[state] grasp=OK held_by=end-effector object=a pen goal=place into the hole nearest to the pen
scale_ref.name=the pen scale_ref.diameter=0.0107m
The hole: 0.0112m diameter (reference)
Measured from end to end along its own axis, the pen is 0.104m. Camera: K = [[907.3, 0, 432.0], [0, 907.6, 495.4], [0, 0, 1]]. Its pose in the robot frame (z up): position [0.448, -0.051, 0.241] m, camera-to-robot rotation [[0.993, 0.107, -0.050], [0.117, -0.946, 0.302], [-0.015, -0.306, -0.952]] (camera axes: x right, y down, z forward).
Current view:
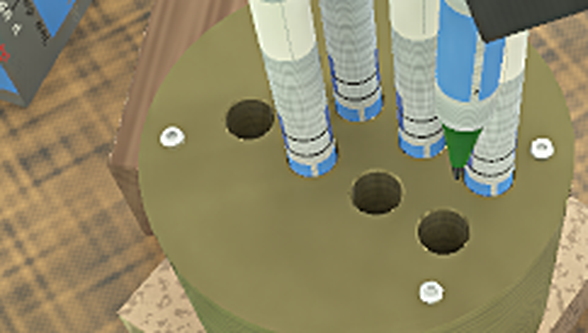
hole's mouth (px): (443, 230)
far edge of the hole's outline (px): (443, 208)
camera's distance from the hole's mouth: 20.5 cm
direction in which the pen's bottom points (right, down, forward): [-0.04, 0.32, 0.95]
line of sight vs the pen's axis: 38°

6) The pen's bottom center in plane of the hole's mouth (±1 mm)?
no
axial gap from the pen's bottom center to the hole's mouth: 23 mm
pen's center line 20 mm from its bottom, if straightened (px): (458, 102)
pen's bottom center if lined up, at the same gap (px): (443, 159)
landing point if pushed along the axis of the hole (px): (455, 247)

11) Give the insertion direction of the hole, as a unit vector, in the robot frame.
[0.00, 0.00, -1.00]

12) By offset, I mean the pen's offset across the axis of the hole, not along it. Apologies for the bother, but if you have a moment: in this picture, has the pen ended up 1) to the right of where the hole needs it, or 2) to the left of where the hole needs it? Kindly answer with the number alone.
1

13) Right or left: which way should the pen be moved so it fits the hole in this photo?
left

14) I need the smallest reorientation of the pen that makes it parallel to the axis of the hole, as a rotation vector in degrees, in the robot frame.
[1, -3, 0]

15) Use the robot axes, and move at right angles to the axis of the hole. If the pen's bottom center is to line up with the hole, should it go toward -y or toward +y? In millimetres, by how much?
4 mm +y

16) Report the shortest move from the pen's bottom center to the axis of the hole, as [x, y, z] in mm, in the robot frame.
[-3.1, 3.8, 0.0]

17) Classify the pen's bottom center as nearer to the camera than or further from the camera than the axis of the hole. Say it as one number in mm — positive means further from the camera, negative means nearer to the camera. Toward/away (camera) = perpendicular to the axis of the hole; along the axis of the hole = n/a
-4

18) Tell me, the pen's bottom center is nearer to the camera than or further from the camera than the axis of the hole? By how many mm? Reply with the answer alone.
4 mm nearer

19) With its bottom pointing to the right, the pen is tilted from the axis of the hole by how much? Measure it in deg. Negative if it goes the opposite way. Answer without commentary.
-3

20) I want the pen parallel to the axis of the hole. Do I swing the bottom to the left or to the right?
right
